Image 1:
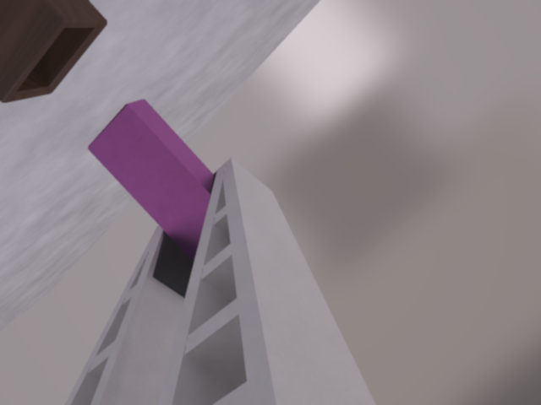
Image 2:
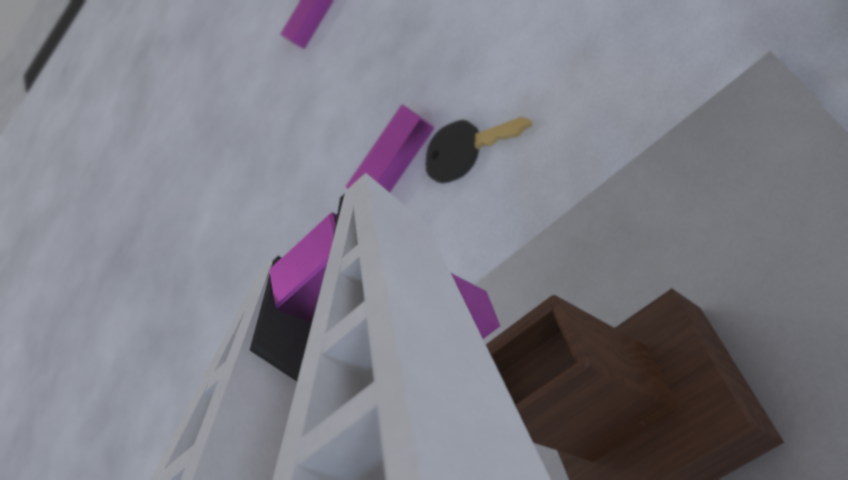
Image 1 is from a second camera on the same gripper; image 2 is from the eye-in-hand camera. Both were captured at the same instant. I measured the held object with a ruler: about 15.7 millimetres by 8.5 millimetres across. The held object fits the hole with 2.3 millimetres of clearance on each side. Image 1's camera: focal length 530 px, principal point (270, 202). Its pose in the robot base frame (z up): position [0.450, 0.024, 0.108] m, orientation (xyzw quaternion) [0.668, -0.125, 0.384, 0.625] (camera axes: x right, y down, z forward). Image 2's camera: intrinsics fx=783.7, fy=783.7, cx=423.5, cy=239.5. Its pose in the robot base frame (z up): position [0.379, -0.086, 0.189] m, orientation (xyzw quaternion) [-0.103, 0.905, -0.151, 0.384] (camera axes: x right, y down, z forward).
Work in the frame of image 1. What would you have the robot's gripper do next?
It's lined up and straight, so guide it straight in.
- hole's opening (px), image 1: (57, 62)
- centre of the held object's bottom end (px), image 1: (115, 122)
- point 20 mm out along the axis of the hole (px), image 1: (116, 126)
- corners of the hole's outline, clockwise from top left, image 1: (64, 30), (97, 29), (50, 88), (15, 95)
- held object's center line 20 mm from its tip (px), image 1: (172, 184)
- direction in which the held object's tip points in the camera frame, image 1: [-0.67, -0.74, -0.08]
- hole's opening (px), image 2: (522, 361)
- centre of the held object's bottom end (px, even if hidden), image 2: (464, 332)
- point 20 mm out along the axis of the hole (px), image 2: (461, 335)
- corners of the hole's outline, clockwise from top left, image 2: (477, 362), (549, 309), (573, 361), (496, 414)
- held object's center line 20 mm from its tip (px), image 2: (392, 300)
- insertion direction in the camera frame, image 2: [0.66, 0.35, 0.66]
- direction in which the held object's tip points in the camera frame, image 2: [0.66, 0.36, 0.66]
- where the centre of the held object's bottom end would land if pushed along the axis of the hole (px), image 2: (521, 357)
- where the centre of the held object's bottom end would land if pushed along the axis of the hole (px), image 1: (59, 62)
